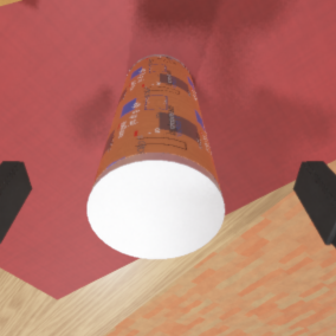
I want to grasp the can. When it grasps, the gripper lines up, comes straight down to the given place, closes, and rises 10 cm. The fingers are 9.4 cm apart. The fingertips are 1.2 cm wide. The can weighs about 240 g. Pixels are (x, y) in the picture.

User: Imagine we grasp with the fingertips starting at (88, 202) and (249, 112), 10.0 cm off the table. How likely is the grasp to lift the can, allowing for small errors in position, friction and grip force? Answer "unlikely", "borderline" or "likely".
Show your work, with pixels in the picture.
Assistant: Way in: clear.
The fingers overlap it by 3.4 cm from their tips.
Width at the pads: 5.2 cm
Once gripped, the pads press on it head-on.
Weight: about 240 g
Center of mass: (157, 131), 0.1 cm horizontally from the middle of where it's gripped
The pads can hold that.
Answer: likely
